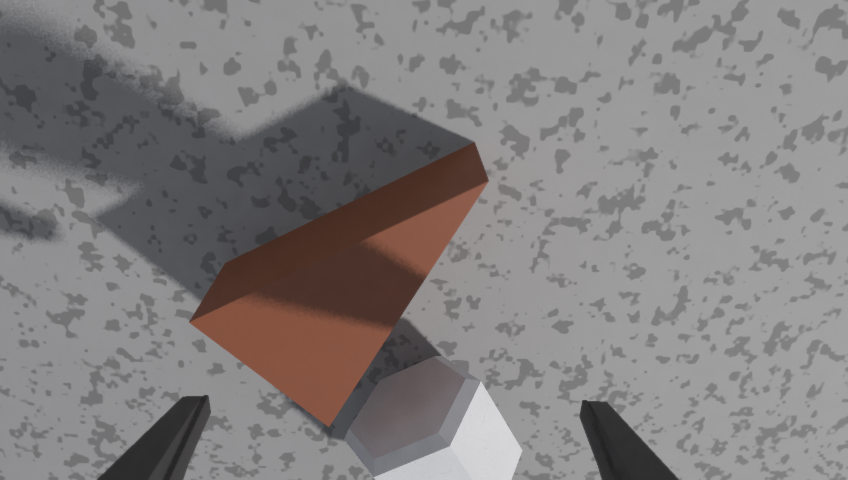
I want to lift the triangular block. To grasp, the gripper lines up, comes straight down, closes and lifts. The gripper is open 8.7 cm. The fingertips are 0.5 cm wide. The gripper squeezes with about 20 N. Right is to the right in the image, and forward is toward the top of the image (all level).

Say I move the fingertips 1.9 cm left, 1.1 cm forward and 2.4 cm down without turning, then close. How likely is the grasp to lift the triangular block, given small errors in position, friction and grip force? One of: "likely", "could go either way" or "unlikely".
likely
